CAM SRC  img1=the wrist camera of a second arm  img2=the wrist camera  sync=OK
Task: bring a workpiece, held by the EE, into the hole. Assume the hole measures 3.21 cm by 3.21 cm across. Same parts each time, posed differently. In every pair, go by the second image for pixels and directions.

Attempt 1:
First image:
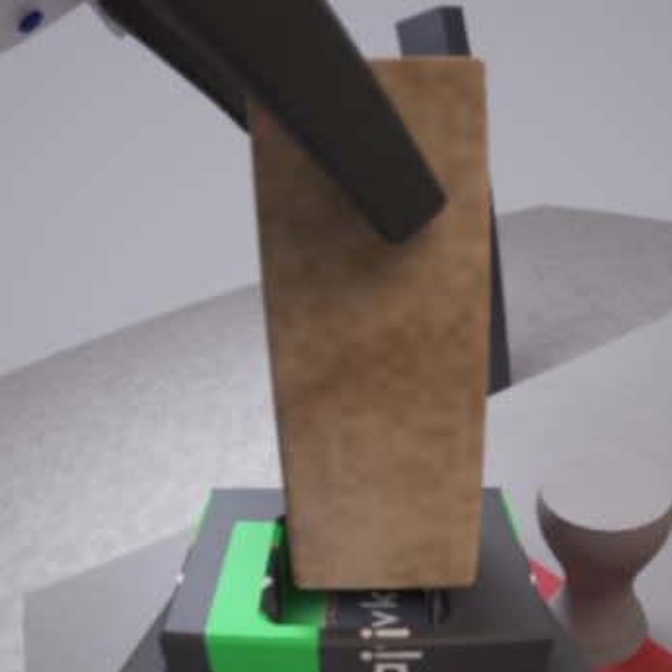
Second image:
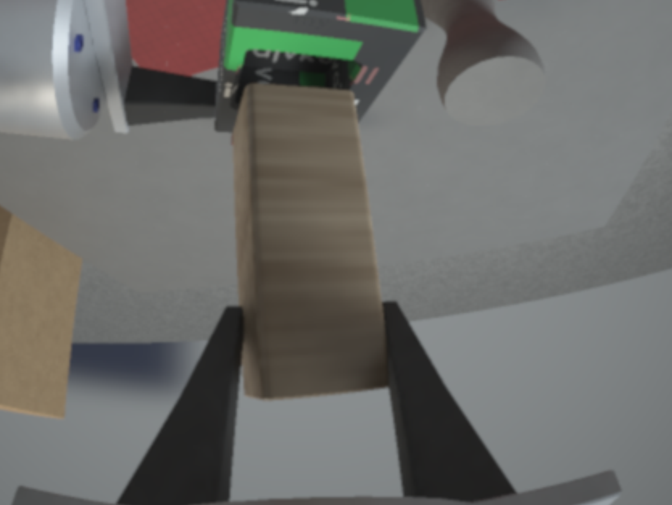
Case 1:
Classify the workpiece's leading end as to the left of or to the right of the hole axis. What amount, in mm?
Left, 1 mm

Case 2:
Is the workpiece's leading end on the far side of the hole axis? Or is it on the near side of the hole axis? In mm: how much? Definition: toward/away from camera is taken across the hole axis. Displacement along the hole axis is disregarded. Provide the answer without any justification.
Far side, 6 mm

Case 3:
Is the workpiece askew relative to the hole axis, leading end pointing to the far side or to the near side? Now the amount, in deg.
Far side, 1.7°
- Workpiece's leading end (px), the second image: [289, 113]
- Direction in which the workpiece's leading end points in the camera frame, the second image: [-0.08, -0.92, 0.39]

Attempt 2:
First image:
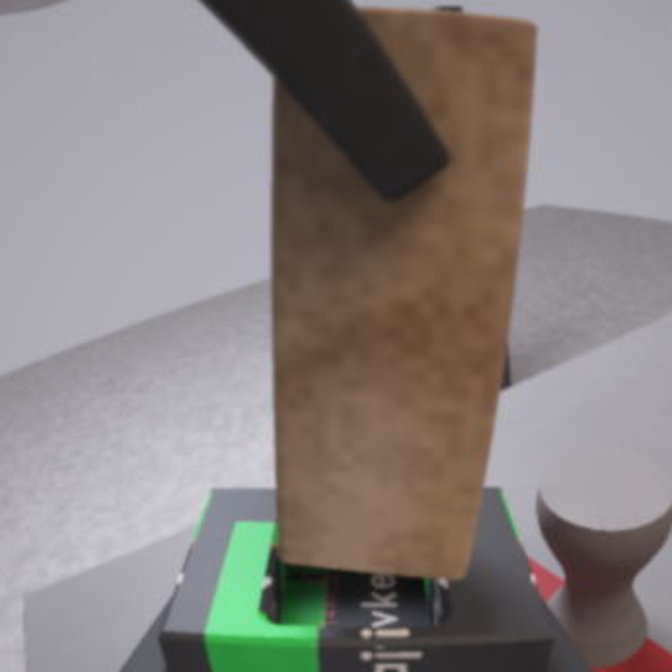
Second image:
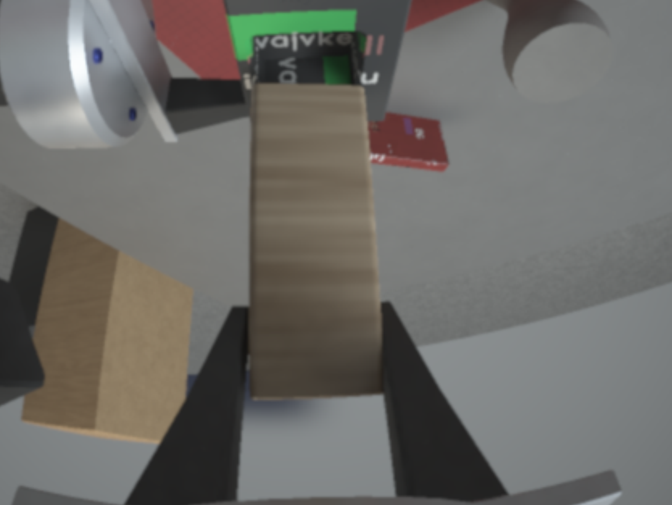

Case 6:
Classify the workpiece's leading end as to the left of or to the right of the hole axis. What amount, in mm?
Left, 2 mm

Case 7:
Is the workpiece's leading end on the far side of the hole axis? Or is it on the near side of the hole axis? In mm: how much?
Far side, 4 mm

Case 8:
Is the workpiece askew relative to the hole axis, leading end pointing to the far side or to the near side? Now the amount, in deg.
Near side, 2.6°
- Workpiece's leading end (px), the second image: [303, 110]
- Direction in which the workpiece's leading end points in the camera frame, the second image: [-0.02, -0.93, 0.37]
